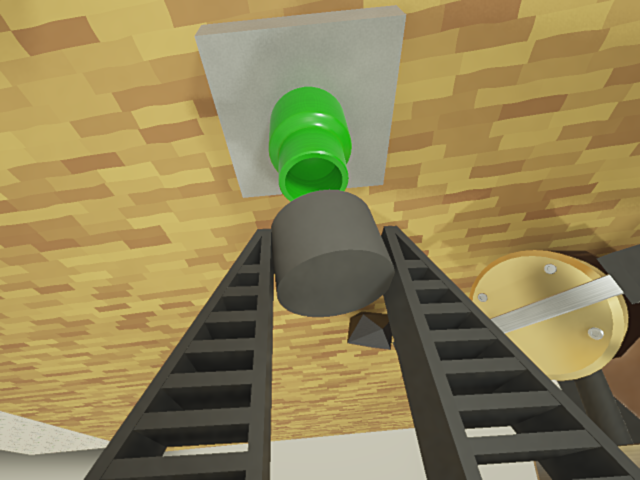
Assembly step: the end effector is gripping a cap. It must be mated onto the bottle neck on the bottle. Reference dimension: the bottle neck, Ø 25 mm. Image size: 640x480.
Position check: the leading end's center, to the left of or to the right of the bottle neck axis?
Right
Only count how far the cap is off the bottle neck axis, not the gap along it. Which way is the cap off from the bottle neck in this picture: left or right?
right
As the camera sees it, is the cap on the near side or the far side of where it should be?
the near side
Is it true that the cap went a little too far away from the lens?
No
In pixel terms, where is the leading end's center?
[321, 229]
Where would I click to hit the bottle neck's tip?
[313, 182]
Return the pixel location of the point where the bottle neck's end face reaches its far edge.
[316, 207]
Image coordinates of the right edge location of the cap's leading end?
[371, 219]
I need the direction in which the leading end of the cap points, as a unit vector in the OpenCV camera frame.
[-0.15, -0.74, 0.65]
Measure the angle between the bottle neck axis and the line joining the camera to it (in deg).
38°
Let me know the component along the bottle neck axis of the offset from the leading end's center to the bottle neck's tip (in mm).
27.1 mm
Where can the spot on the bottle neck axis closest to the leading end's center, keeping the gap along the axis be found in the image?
[319, 239]
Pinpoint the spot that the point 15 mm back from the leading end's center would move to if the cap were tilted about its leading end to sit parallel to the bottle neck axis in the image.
[326, 271]
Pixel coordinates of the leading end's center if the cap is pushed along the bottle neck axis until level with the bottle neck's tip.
[314, 172]
